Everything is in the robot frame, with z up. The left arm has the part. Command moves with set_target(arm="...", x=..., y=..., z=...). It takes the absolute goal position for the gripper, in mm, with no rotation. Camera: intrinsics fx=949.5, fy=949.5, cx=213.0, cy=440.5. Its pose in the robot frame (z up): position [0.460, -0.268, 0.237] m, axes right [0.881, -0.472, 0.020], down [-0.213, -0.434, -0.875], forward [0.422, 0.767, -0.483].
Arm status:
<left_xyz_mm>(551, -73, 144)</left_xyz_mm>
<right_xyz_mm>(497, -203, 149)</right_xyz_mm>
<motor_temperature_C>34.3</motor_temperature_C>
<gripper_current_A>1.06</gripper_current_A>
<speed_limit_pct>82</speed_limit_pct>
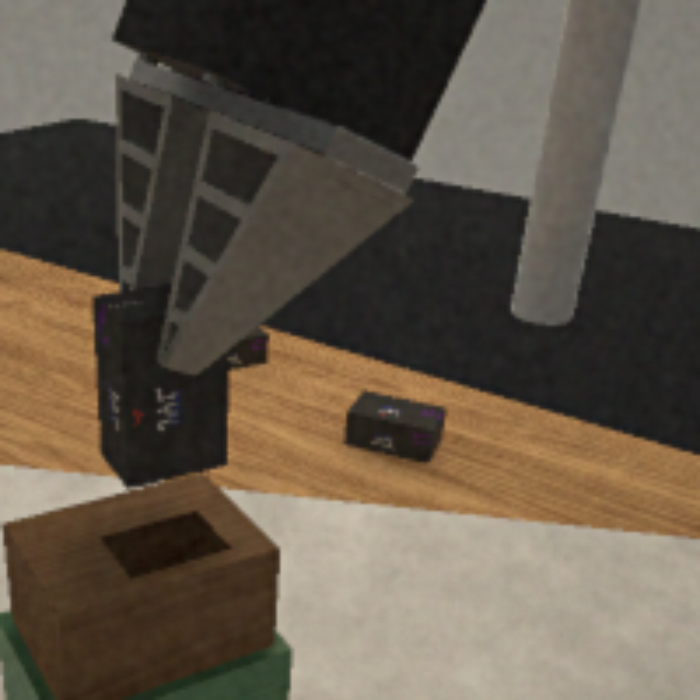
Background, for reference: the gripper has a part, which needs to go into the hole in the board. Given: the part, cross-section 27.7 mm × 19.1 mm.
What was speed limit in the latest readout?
82%
